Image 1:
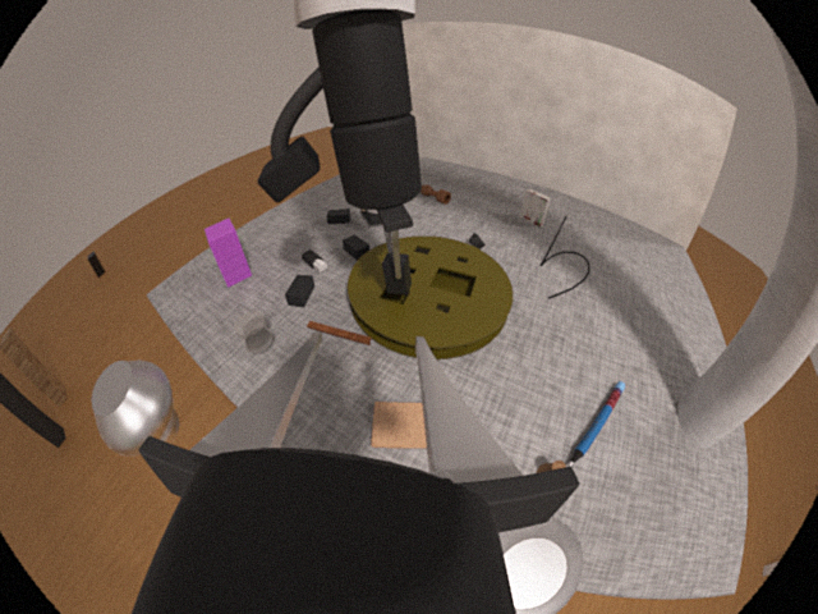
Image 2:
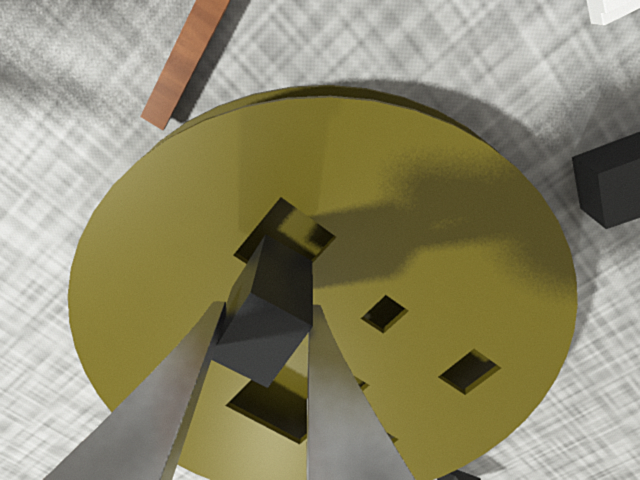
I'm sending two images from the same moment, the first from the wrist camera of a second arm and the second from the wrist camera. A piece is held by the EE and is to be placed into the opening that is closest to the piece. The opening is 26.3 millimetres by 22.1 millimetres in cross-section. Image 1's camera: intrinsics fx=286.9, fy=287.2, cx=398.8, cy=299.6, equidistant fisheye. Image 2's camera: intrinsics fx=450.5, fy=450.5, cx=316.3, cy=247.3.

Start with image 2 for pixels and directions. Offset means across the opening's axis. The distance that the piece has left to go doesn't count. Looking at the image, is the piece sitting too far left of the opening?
Yes
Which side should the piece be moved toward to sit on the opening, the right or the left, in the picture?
right
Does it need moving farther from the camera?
No.
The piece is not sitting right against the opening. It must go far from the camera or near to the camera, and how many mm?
Near to the camera, by 4.7 mm.
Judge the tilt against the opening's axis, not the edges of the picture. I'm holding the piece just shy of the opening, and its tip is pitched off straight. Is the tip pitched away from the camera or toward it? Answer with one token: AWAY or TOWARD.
AWAY
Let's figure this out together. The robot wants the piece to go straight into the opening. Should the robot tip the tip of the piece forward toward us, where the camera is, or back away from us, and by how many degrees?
Forward toward us, 6.6 degrees.
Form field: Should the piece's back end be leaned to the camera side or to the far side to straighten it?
The back end should be leaned 6.6° to the far side.
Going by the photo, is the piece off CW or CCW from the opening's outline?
It's off 6.0° CCW.
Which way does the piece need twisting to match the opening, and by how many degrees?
Clockwise, 6.0°
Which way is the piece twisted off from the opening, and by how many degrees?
Counterclockwise, 6.0°
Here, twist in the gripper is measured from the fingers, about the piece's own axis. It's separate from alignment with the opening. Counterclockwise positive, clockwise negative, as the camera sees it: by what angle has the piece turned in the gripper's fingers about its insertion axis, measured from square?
-30.0°
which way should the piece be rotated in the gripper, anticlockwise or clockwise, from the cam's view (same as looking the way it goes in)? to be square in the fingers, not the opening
anticlockwise
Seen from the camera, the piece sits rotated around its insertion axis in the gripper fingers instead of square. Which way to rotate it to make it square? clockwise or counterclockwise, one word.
counterclockwise
